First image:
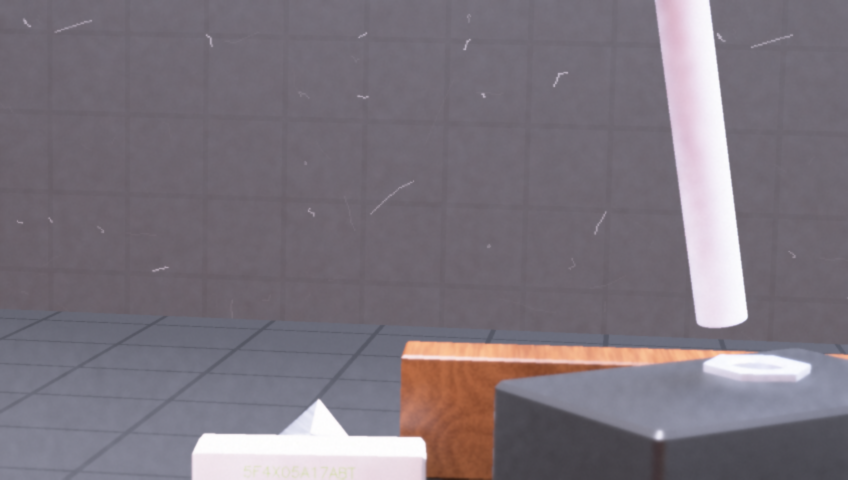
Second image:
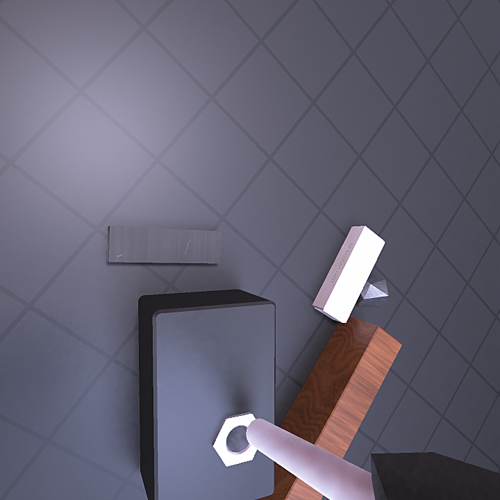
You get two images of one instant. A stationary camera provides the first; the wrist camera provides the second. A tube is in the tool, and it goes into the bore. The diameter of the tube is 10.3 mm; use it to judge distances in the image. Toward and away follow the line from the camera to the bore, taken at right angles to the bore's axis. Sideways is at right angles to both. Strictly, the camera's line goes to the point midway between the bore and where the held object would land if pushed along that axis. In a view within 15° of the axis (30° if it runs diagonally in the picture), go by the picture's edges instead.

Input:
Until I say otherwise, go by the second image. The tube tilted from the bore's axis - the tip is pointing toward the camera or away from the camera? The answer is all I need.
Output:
away
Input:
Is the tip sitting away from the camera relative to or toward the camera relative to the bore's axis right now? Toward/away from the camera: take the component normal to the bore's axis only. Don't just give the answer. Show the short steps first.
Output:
The second image: tip at (258, 432), bore at (239, 439)
The first image: tip at (721, 319), bore at (757, 364)
Let g be the gap along the axis, d the offset away from the second image's camera, and s the offset to the right in the second image
s ≈ 7.2 mm
In the second image it looks 3.0 mm out along the axis: 0.59 g + 0.81 d - 0.03 s = 3.0
In the first image it looks 8.9 mm out along the axis: 0.98 g + 0.18 d + 0.03 s = 8.9
Solving: g = 9.4 mm, d = -2.9 mm
=> toward
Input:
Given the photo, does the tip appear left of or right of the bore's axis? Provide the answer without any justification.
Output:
right
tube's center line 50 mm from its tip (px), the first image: (692, 82)
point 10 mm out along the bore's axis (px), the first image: (759, 316)
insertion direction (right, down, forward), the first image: [-0.02, 0.99, 0.12]
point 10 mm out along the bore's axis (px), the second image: (249, 452)
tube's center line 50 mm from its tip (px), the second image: (333, 476)
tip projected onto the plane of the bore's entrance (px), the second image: (248, 421)
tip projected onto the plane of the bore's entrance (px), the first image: (719, 363)
